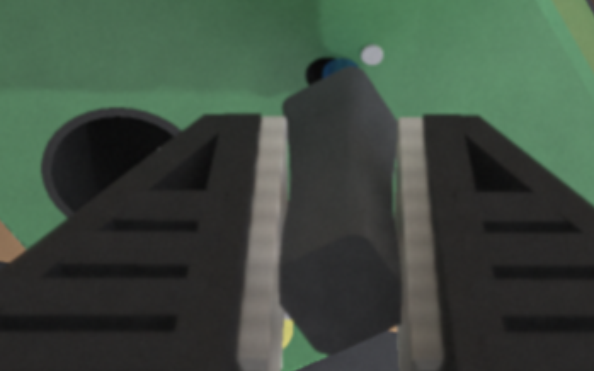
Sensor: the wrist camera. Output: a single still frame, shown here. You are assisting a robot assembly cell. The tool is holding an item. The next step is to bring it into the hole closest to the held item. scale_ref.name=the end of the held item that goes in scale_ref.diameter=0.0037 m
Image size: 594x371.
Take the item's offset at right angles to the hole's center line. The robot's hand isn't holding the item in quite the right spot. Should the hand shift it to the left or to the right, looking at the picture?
It should shift it to the left.
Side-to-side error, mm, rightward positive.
1.4 mm
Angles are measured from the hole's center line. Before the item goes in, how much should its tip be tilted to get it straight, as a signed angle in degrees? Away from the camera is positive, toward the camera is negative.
-3°
